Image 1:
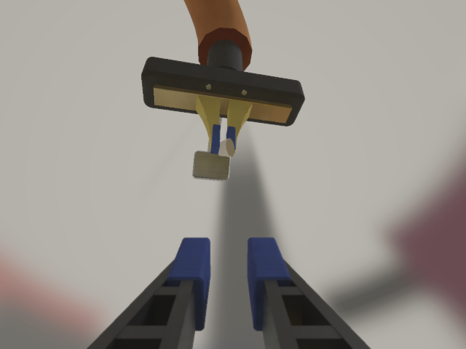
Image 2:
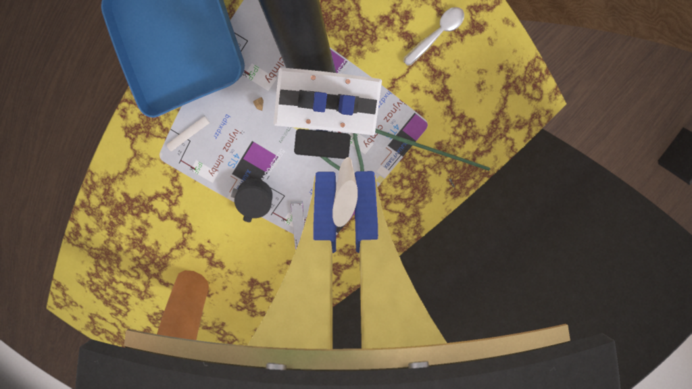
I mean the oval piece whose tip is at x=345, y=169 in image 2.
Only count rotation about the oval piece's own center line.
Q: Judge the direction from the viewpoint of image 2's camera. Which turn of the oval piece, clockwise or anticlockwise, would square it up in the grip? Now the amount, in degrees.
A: 17 degrees anticlockwise
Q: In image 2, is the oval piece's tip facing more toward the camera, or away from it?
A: Away
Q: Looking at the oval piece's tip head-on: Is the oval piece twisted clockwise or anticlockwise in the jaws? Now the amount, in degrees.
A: 17 degrees anticlockwise
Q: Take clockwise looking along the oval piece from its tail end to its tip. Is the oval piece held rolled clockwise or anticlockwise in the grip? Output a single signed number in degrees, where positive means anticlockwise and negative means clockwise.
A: -17
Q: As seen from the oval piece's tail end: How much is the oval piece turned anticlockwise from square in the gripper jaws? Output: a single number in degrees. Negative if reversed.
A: -17
